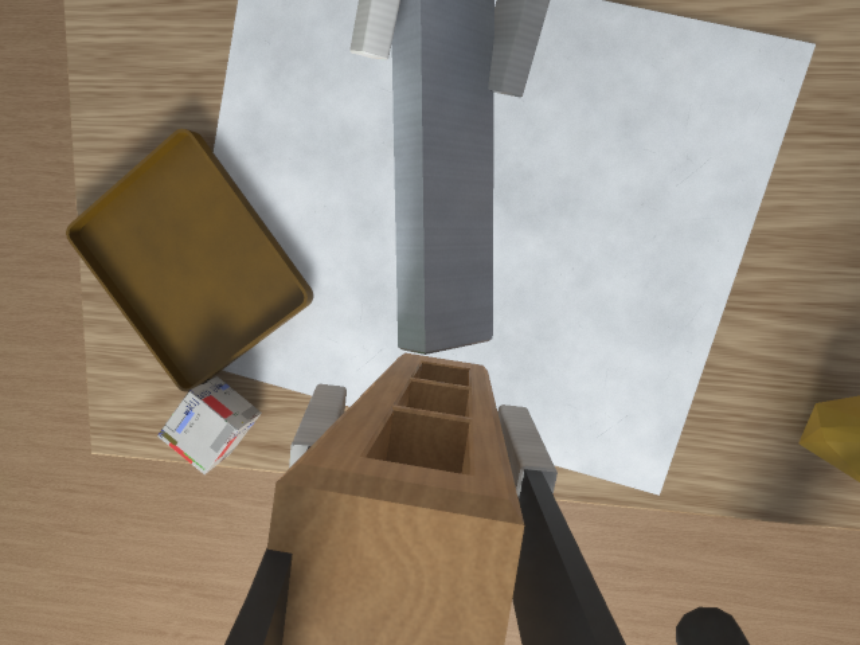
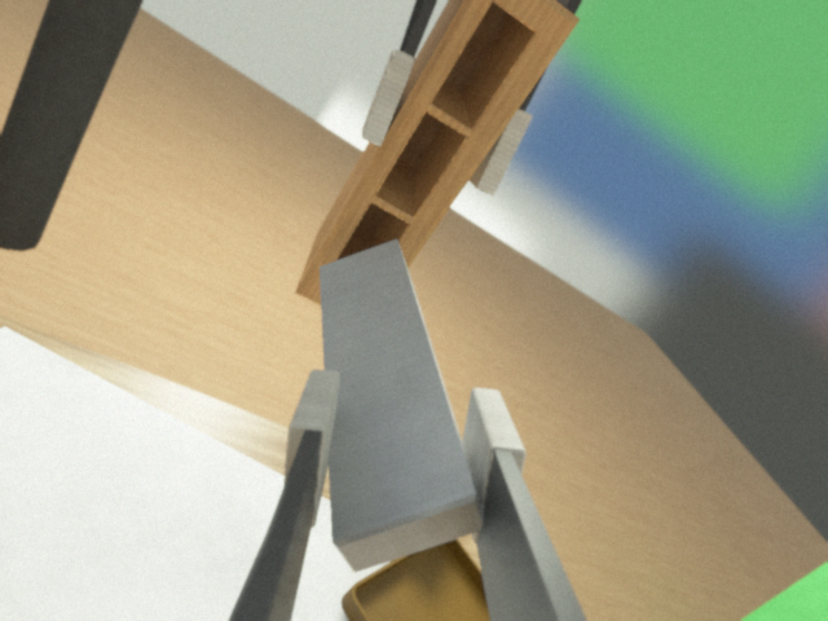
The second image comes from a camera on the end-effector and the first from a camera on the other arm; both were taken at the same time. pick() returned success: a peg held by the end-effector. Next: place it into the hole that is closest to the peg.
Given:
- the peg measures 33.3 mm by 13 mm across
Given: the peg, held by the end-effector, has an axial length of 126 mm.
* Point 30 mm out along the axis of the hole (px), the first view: [457, 284]
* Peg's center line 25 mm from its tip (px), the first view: [446, 272]
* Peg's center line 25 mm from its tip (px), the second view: [369, 297]
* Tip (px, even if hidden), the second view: [363, 264]

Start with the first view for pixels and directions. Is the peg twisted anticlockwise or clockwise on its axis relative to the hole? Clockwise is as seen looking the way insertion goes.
Clockwise

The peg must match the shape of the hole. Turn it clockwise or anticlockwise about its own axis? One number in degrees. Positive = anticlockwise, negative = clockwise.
41
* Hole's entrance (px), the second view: [367, 249]
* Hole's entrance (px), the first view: [443, 372]
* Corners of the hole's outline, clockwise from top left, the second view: [371, 203], [408, 224], [364, 291], [328, 273]
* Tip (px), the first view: [447, 345]
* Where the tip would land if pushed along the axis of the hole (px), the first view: [443, 371]

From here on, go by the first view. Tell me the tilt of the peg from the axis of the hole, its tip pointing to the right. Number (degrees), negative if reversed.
9

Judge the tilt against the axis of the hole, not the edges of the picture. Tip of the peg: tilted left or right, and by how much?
Right by 9°

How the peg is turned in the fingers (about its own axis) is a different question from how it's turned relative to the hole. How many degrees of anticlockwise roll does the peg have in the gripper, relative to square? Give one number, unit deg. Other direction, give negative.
25
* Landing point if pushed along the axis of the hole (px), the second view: [365, 254]

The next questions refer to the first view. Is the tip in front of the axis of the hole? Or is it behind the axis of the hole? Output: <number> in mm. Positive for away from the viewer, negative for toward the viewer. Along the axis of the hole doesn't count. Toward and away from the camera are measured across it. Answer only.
2.5

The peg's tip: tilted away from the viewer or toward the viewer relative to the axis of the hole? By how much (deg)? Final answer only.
5° away

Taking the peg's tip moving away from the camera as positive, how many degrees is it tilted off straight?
5°
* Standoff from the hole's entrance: 9.0 mm
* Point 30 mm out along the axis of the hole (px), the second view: [360, 286]
